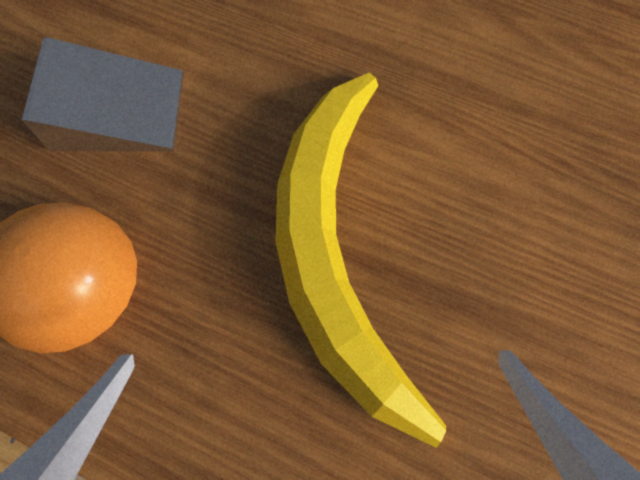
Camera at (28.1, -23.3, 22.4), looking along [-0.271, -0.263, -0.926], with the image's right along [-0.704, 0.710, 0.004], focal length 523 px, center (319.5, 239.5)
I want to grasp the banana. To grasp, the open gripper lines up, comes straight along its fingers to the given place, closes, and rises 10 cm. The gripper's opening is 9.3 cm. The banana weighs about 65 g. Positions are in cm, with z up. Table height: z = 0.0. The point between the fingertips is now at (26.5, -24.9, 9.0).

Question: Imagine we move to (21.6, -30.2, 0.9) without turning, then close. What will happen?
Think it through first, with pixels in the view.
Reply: Open fingertips: (207, 226) and (413, 224)
Their height above the table: 0.9 cm
Way in: clear.
The fingers overlap it by 2.1 cm from their tips.
Width at the pads: 2.6 cm
Once gripped, the pads press on it head-on.
Weight: about 65 g
Center of mass: (329, 236)
The pads can hold that.
Answer: It's held firmly, and lifts cleanly.

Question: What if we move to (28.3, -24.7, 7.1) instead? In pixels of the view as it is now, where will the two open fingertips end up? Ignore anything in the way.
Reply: (109, 420) and (443, 416)

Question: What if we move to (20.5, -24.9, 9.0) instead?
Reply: (303, 207) and (627, 205)

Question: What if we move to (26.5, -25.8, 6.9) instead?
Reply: (138, 350) and (453, 347)

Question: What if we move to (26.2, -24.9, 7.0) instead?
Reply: (164, 362) and (484, 359)
